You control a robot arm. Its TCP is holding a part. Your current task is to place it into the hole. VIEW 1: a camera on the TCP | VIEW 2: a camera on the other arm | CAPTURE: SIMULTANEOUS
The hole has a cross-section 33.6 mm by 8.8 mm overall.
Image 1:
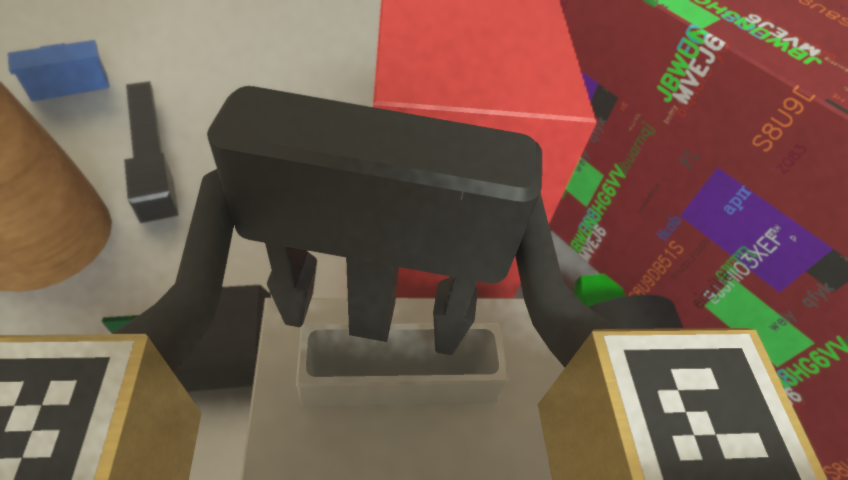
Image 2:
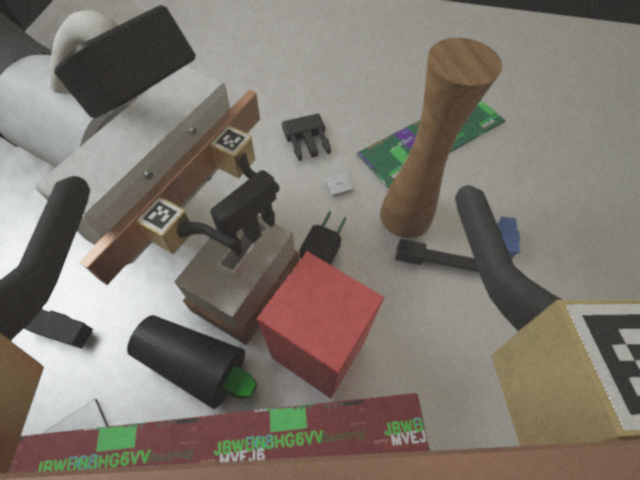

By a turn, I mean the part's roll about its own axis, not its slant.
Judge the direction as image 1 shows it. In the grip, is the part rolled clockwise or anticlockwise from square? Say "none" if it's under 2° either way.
clockwise
